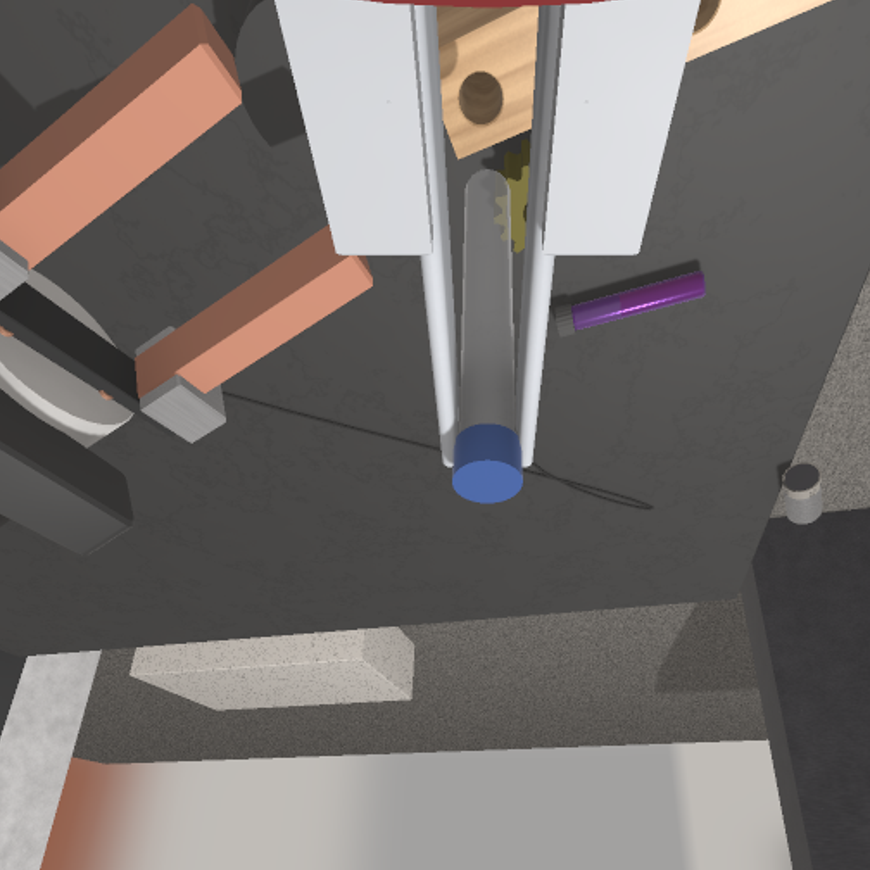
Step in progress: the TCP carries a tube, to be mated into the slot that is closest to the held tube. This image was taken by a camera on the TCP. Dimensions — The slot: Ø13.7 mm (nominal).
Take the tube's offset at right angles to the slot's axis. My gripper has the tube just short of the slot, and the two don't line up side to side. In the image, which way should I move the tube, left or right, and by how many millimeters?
Left, 2 mm
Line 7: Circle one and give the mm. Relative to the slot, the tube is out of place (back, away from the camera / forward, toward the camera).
Back, away from the camera, 2 mm
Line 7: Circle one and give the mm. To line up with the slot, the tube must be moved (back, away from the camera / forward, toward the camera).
Forward, toward the camera, 2 mm
